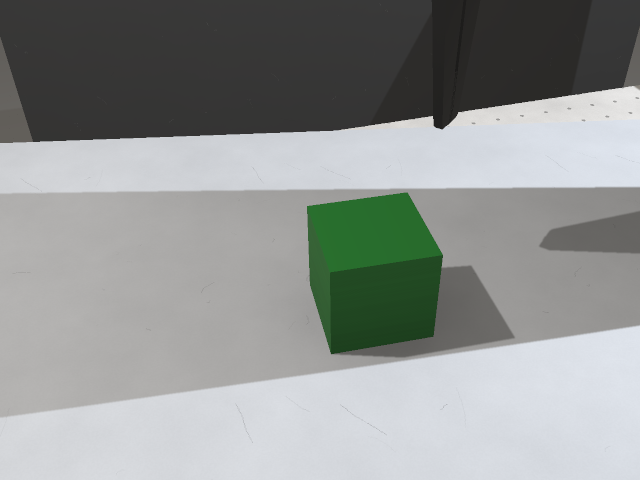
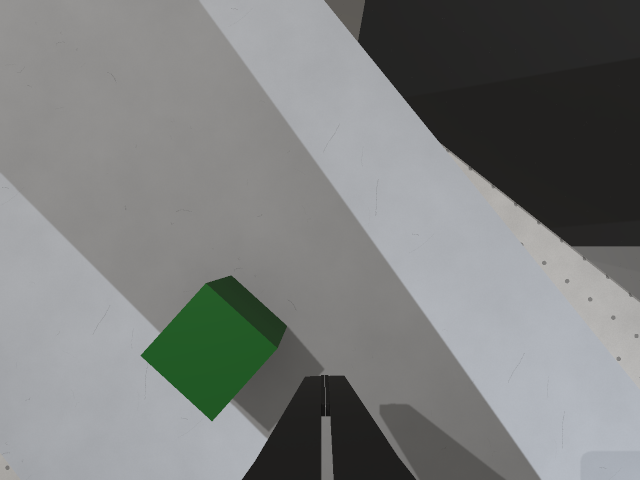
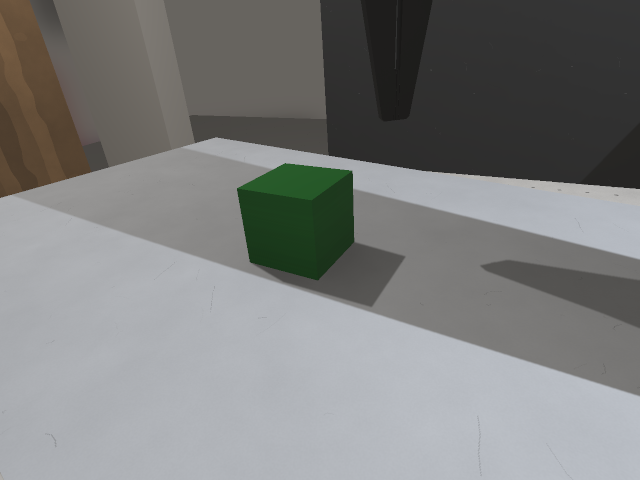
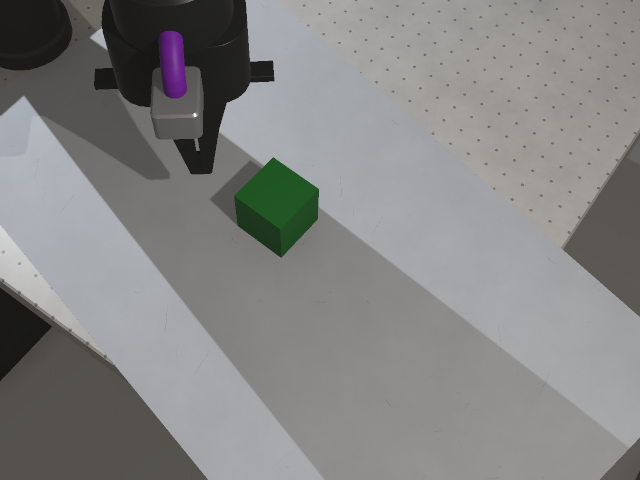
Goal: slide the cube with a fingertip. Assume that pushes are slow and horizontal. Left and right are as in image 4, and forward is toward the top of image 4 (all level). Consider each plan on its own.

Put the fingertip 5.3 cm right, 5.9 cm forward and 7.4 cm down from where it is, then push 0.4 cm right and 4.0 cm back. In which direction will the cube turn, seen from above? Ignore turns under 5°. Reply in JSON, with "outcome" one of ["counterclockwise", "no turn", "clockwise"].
{"outcome": "no turn"}

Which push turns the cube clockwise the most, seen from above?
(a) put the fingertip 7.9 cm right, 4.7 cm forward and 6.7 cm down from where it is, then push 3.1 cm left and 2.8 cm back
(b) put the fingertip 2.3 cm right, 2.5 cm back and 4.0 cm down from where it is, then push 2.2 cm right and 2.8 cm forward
(b)

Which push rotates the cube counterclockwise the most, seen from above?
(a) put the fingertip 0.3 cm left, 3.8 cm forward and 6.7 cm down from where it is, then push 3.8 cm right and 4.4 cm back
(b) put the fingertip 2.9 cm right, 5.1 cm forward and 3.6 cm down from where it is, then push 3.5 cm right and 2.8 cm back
(a)

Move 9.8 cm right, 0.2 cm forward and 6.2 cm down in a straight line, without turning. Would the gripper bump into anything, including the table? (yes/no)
yes

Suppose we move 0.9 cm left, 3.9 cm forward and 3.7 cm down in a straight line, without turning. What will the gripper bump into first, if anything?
Nothing
